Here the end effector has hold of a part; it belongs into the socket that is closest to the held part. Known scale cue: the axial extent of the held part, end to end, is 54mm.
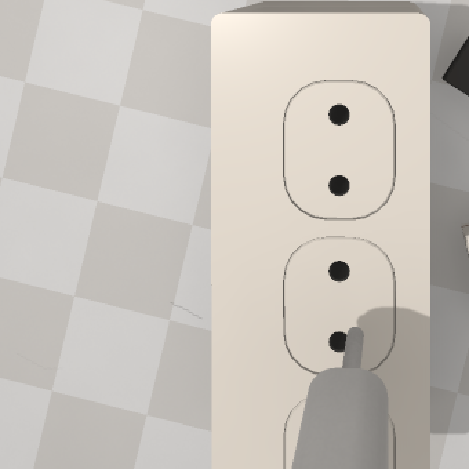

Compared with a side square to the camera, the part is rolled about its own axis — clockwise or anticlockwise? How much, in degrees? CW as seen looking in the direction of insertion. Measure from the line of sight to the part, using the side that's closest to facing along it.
6 deg anticlockwise

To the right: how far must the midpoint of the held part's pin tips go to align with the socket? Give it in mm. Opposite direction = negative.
-5.9

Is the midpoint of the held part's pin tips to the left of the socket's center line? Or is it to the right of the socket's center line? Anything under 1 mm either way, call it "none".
right

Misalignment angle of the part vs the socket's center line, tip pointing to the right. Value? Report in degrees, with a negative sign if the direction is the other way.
2

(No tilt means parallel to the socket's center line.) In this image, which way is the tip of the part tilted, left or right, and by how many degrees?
Right, 2 degrees

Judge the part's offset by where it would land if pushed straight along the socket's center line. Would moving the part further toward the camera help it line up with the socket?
Yes

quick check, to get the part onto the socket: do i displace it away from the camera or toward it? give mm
toward the camera, 12.4 mm
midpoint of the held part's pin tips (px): (355, 369)
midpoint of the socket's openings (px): (339, 306)
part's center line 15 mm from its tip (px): (350, 420)
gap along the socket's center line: 5.3 mm
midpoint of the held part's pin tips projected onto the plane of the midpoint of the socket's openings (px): (356, 354)
